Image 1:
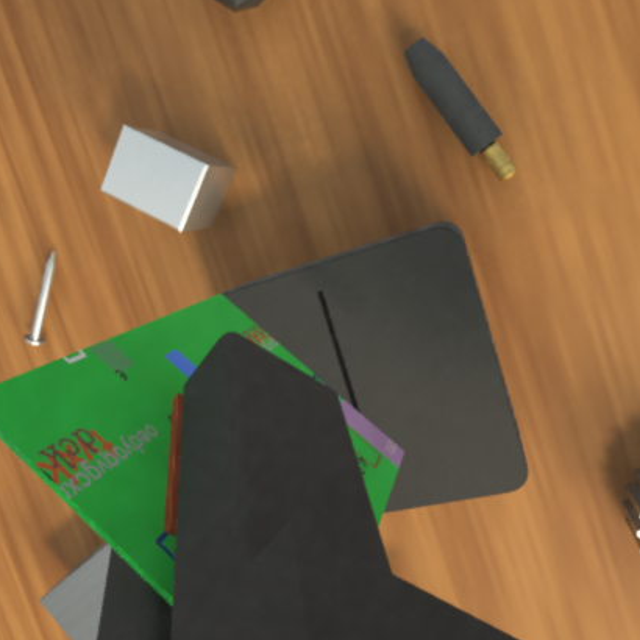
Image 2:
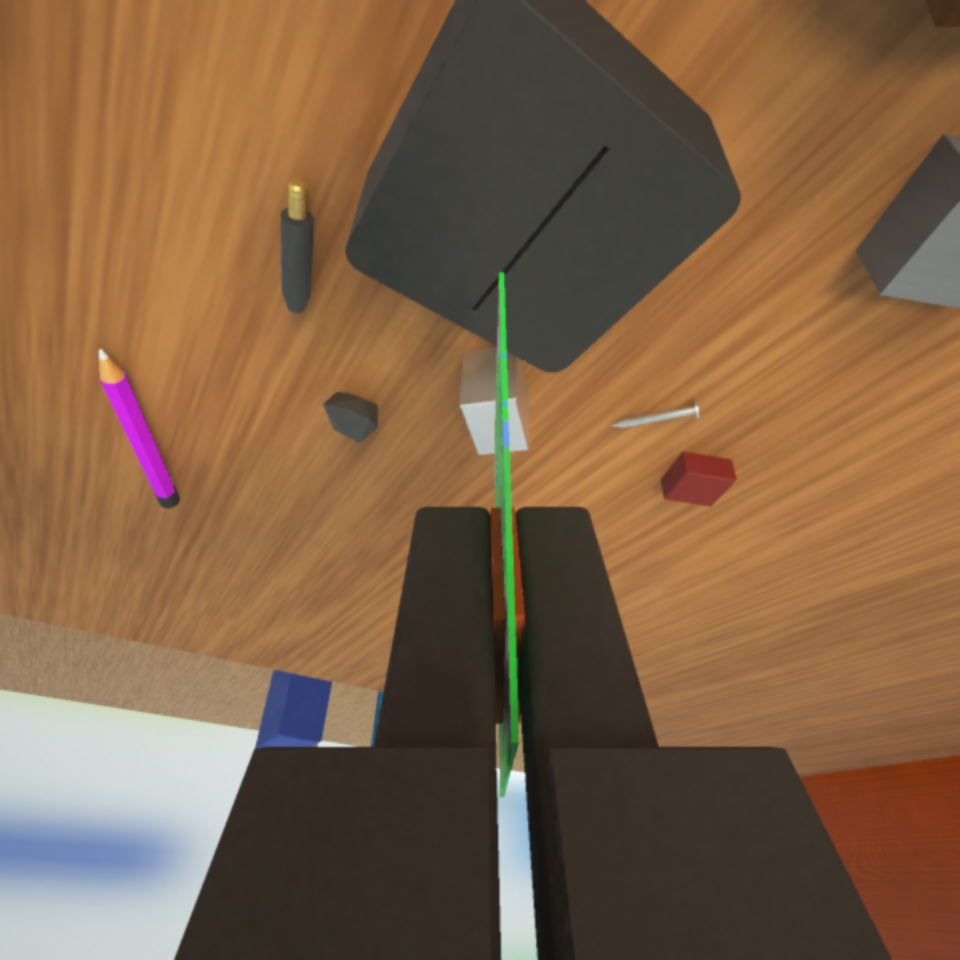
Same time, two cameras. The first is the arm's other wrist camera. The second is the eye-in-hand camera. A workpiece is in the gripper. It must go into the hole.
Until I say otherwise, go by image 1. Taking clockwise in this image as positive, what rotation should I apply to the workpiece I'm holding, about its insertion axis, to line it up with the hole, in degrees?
+34°

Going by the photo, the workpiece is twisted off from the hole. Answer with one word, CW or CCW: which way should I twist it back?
CW

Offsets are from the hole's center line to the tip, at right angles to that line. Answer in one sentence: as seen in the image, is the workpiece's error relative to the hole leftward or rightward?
Its error is leftward.

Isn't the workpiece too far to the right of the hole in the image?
No

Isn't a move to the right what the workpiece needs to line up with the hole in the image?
Yes

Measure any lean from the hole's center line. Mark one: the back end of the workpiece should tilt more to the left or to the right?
right

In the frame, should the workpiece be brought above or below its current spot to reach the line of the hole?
Below

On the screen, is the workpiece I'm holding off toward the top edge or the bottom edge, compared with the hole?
top

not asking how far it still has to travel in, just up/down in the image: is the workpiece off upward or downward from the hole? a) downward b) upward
b
